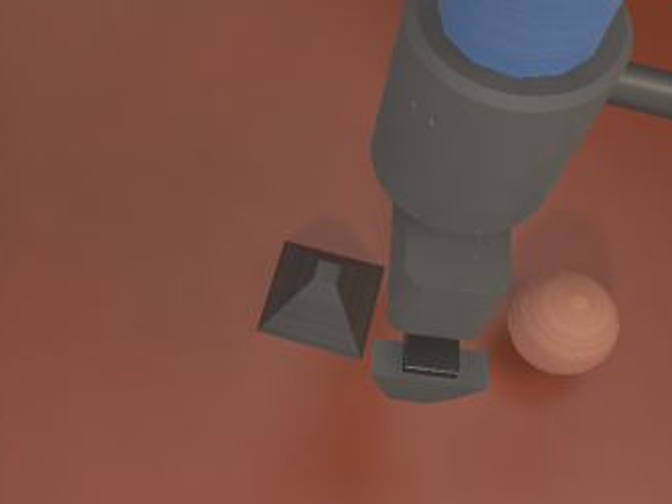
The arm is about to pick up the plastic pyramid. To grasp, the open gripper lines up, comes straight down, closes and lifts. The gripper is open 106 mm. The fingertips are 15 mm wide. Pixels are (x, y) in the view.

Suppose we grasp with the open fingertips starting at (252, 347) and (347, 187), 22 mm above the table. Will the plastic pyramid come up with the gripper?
No.
